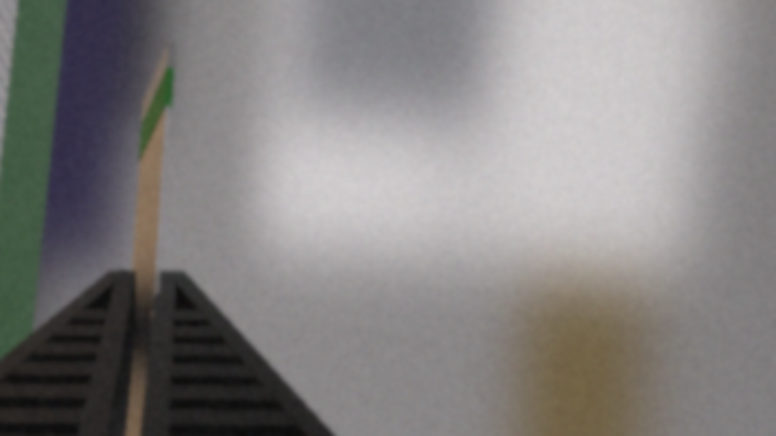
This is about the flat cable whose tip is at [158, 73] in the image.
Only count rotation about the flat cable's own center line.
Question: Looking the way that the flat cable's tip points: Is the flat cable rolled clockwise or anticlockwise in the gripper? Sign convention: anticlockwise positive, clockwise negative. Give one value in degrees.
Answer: -15
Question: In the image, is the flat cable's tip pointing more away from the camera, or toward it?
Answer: away
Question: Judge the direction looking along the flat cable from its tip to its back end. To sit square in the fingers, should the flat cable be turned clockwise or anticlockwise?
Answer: clockwise
